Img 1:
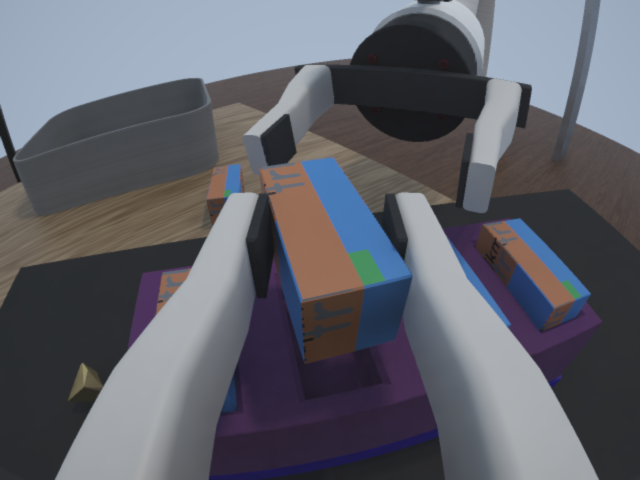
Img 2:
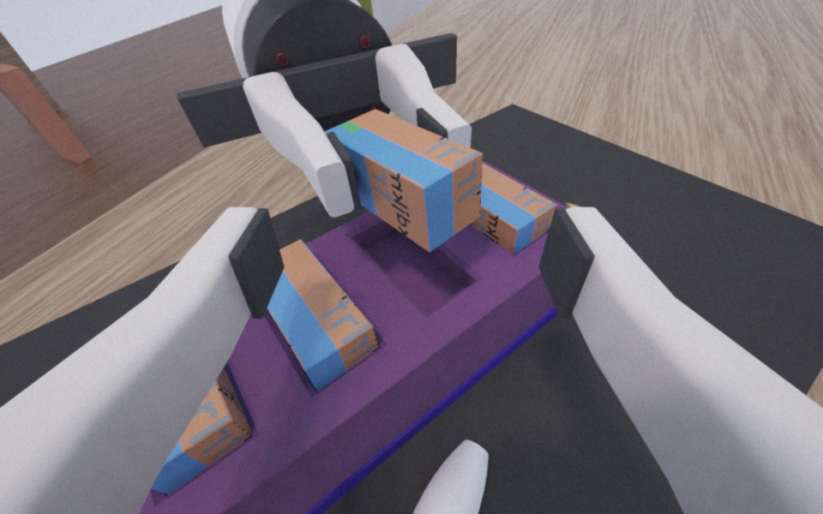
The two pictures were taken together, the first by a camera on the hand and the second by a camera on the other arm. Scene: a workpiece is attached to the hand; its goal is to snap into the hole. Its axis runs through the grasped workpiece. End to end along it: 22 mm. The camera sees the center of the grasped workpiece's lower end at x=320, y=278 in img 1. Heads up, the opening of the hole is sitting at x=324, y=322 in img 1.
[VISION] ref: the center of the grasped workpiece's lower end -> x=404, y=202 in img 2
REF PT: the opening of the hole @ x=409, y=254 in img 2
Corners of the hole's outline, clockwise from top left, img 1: x=279, y=275, x=339, y=266, x=383, y=380, x=304, y=397
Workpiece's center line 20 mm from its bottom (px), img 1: x=321, y=217
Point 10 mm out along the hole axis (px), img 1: x=324, y=301
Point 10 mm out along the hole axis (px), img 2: x=407, y=234
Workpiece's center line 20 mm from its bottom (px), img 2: x=396, y=148
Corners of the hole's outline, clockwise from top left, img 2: x=350, y=234, x=395, y=210, x=476, y=277, x=427, y=311
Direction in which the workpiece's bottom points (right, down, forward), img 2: [0.10, 0.70, 0.70]
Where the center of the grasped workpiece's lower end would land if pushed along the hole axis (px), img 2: x=409, y=249
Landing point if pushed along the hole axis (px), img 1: x=321, y=328
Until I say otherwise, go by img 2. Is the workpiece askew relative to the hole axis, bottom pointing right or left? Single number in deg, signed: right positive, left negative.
+2
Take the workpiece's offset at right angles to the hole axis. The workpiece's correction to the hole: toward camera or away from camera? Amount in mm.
Toward camera, 3 mm.
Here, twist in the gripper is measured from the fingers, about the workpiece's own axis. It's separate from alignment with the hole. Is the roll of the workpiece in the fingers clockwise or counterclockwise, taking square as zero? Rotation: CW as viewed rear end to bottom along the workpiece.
Counterclockwise
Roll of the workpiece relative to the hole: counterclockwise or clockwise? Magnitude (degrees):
Counterclockwise, 4 deg
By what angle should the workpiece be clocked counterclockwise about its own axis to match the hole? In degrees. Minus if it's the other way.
-4
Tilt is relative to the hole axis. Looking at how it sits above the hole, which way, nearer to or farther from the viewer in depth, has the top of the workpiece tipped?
Away from the viewer
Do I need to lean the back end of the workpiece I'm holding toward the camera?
Yes.
